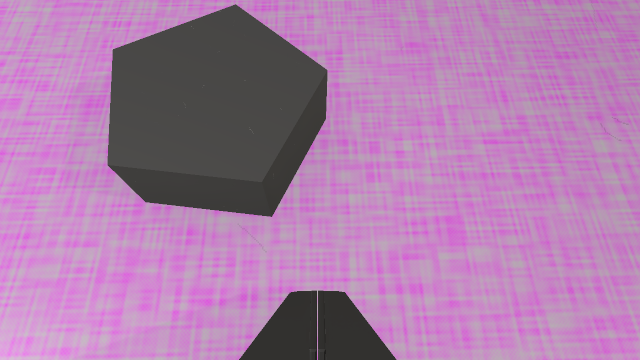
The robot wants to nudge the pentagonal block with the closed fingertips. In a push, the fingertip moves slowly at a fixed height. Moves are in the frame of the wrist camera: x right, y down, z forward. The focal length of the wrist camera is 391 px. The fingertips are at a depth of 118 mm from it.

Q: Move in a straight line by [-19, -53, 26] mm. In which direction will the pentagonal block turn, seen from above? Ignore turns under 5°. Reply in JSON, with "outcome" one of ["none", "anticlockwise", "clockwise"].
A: {"outcome": "anticlockwise"}
